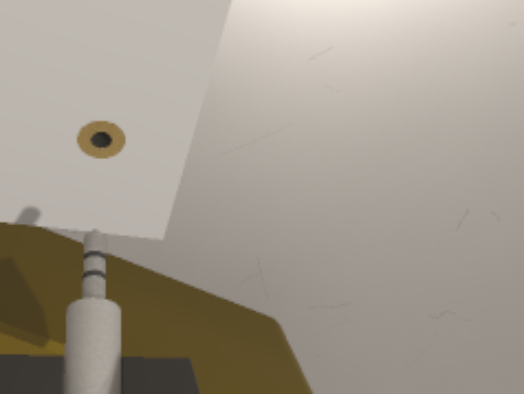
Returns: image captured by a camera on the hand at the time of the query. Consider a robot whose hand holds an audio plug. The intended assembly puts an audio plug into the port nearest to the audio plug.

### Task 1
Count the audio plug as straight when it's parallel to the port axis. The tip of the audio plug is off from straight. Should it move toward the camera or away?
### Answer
away

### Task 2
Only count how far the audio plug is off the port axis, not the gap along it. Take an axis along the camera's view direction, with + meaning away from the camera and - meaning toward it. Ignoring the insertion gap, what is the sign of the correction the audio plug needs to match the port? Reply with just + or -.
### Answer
+
